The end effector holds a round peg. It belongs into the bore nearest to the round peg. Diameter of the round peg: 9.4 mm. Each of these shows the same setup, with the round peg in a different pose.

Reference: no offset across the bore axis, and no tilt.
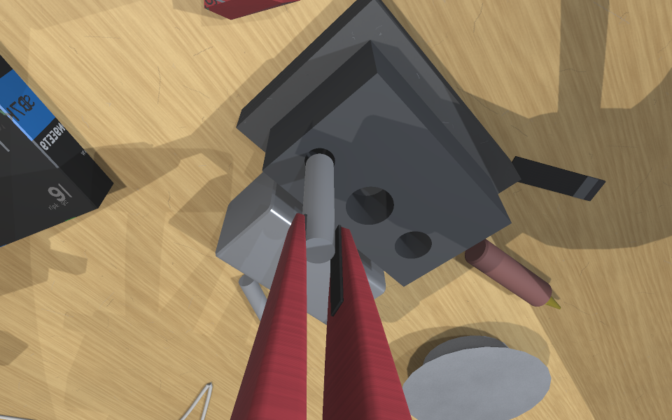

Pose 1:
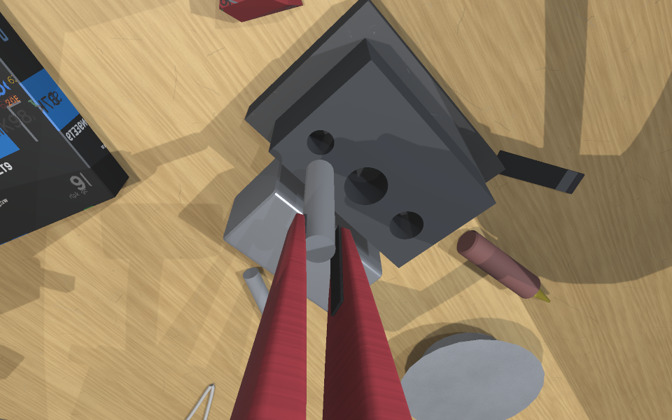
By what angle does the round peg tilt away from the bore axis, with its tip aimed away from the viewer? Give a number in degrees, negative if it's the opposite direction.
0
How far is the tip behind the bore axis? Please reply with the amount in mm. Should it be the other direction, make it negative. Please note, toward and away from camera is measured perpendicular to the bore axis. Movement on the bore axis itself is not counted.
0.0
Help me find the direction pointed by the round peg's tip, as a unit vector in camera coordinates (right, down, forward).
[-0.02, -0.56, 0.83]
